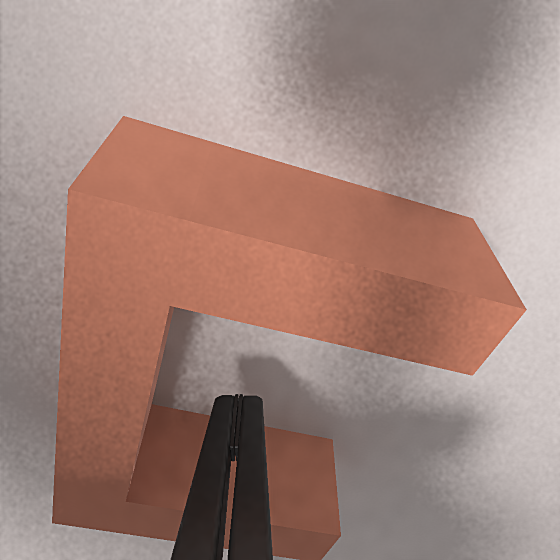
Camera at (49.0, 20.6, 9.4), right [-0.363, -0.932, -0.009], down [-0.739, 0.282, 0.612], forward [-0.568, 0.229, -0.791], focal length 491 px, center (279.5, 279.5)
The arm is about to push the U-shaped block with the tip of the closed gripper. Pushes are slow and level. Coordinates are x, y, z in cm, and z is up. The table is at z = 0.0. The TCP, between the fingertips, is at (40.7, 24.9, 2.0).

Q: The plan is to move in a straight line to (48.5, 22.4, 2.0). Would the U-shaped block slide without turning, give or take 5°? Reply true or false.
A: false

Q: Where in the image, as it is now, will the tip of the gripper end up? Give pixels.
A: (174, 5)

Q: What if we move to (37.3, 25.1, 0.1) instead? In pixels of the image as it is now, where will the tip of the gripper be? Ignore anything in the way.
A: (285, 417)

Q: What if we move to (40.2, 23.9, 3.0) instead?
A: (290, 441)

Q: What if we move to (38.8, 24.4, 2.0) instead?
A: (288, 441)

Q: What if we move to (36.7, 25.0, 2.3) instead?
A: (296, 497)

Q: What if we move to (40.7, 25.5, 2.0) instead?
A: (218, 406)
